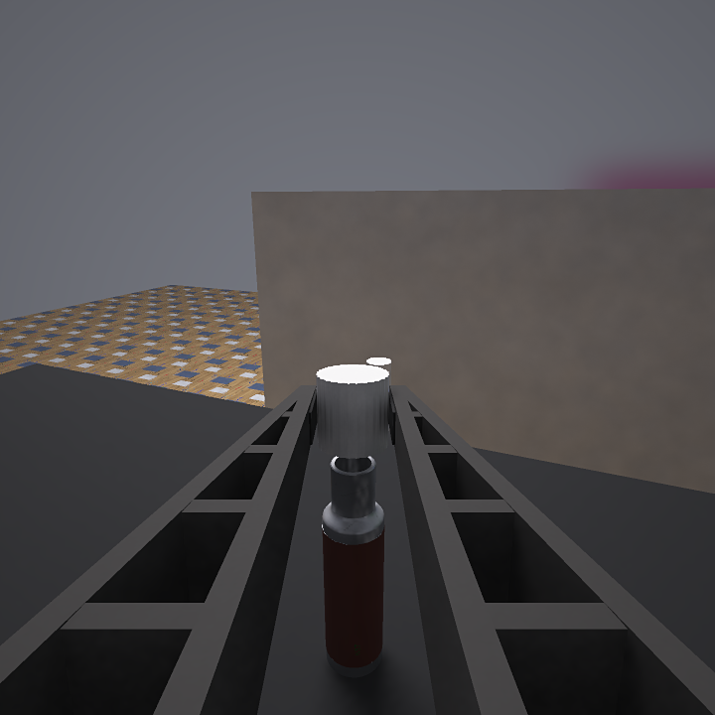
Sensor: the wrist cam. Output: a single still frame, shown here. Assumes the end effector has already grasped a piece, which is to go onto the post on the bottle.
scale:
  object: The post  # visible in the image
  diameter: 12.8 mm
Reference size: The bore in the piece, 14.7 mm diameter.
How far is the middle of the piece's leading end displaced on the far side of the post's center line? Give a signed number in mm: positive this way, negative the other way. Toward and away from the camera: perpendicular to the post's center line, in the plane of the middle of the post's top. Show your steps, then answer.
Bottom at (352, 443), post at (353, 462)
Gap along the axis ≈ 6.7 mm
Pushed straight on, it lands at (353, 465)
Its miss has a component of 2.4 px towards the camera
Scale that way ≈ 1.83 px/mm
Offset = 2.4 / 1.83 = 1.3 mm
=> -1.3

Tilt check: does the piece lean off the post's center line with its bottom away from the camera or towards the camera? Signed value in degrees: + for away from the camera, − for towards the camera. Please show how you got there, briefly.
Bottom at (352, 443)
10 mm back along its center line: (352, 408)
If it were straight, that would be at (352, 410)
The difference has a component of 1.2 px away from the camera
At about 1.51 px/mm, that's 1.2 / 1.51 = 0.8 mm
Its top leans asin(0.8 / 10) = 5° that way, so its bottom points towards the camera
=> -5

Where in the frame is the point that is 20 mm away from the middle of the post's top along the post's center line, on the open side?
(352, 396)

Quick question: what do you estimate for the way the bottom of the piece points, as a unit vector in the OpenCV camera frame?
[0.00, 0.97, 0.23]

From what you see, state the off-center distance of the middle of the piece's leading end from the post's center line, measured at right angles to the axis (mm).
1.3 mm
